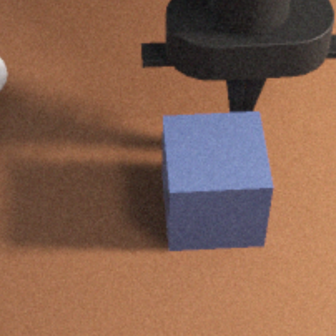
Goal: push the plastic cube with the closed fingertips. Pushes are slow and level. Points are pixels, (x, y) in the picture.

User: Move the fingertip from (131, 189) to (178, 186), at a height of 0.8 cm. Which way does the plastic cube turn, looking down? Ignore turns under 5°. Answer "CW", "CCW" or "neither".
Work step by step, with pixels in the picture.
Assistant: In the picture, it goes mostly right.
The center of mass is at (213, 181). Projected to the push's height, it's at (212, 203).
The push's line passes above the center of mass.
Pushing right, above the center of mass, turns it clockwise.
Answer: CW
